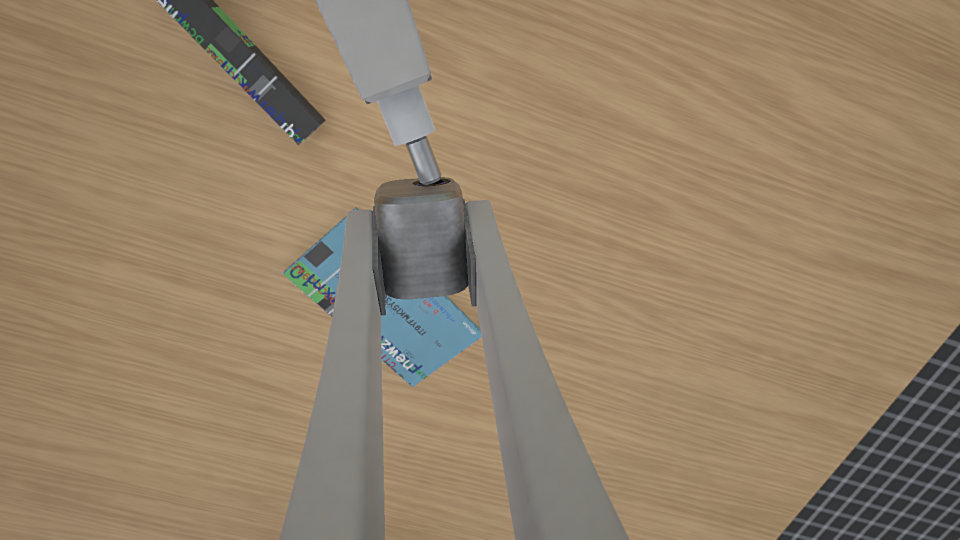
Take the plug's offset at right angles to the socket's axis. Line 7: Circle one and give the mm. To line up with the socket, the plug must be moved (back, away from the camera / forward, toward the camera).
Back, away from the camera, 5 mm
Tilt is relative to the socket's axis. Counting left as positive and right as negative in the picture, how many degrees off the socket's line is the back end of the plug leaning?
17°
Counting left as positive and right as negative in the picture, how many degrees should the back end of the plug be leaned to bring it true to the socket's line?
-17°
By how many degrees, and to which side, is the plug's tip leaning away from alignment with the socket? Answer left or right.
17 degrees, right
